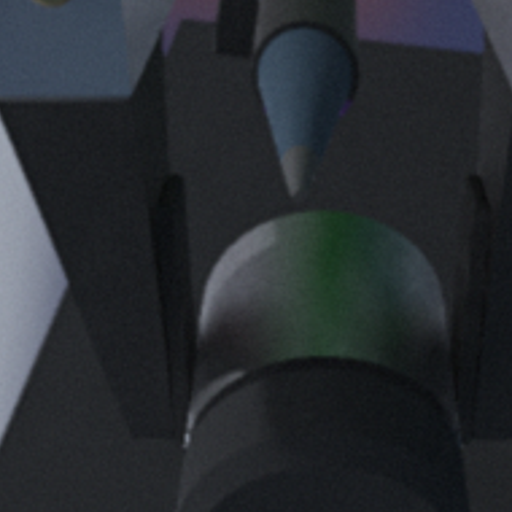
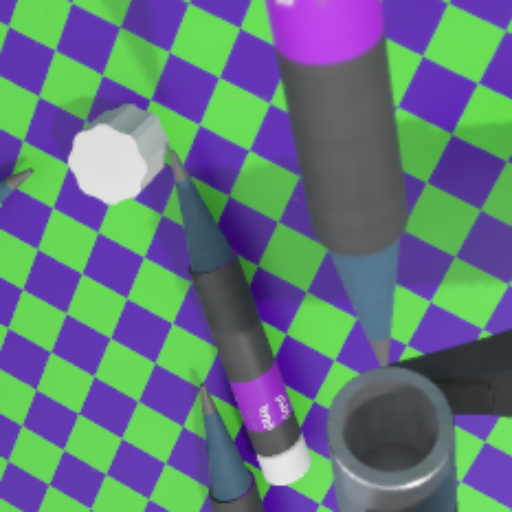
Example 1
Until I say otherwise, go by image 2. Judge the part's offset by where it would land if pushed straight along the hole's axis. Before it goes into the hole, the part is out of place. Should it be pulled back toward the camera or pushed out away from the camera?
Pushed out

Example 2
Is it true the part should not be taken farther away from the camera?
No

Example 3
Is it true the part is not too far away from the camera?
Yes

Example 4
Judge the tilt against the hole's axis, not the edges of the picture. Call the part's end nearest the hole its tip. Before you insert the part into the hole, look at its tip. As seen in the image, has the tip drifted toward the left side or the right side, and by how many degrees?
The right side, 2.5 degrees

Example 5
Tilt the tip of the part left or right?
Left
